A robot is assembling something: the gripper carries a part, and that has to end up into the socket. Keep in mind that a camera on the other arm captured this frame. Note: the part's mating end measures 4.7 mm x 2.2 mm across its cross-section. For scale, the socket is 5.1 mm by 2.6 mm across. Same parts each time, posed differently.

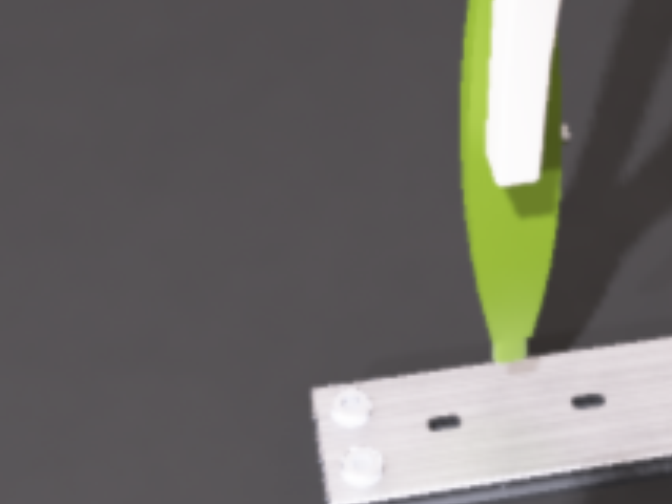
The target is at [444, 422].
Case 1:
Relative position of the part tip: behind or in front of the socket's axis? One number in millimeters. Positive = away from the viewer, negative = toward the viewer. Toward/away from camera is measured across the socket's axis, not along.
+5.8
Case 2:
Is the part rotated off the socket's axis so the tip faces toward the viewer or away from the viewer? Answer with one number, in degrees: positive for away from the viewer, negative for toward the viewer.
-1

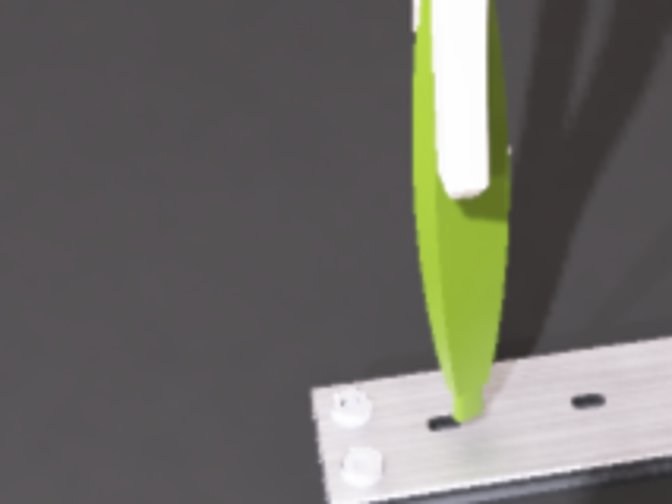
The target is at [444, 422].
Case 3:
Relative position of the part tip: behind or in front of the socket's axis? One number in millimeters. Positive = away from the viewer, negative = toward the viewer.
-0.7
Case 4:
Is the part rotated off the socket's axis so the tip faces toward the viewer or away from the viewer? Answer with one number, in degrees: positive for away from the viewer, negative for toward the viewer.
-16

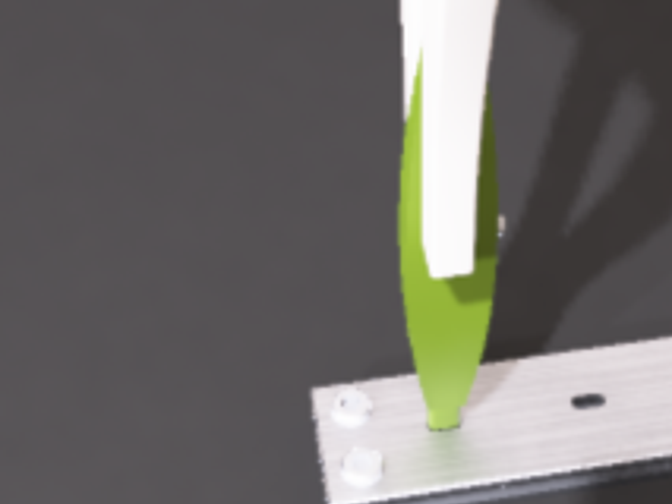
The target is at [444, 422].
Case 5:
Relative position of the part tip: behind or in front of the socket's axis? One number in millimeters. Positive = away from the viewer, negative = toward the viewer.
0.0
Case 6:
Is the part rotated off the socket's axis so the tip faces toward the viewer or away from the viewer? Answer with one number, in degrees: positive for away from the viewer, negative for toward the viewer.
0

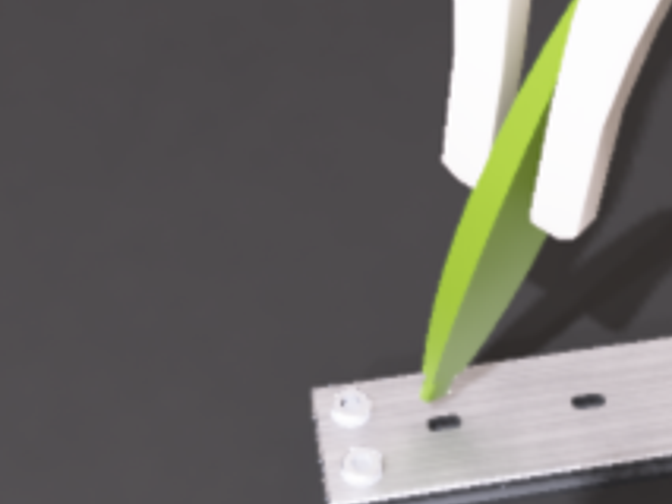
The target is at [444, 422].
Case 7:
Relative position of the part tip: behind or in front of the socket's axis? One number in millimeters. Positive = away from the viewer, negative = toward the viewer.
+2.2
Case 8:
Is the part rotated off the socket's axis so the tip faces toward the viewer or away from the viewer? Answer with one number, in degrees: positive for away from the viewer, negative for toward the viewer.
-2

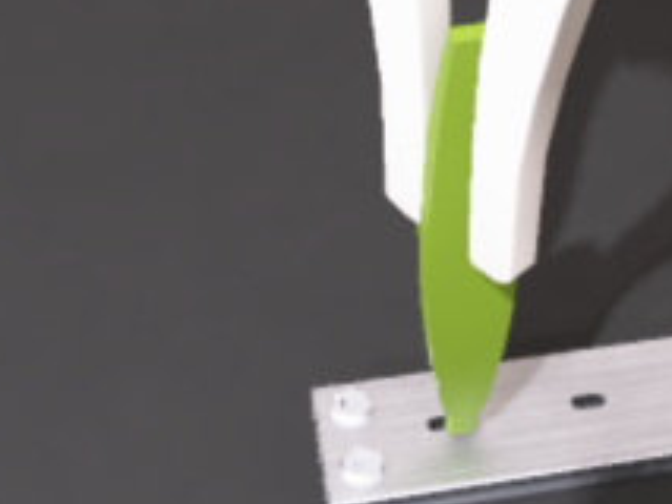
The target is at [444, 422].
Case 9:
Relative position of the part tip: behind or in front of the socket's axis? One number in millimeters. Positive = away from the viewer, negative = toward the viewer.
-2.3
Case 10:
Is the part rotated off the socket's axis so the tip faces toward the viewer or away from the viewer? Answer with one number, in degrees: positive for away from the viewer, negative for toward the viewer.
0

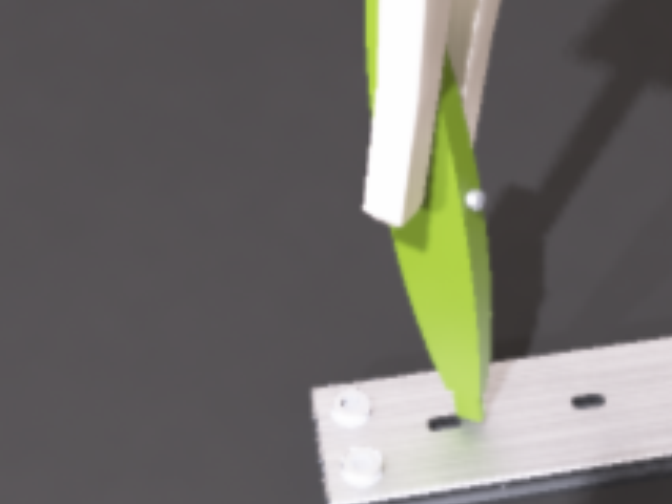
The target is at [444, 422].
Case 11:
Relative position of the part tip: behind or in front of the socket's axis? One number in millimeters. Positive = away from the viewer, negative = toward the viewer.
+0.8
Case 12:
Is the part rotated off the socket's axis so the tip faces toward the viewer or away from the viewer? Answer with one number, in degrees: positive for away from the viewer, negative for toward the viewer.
-9
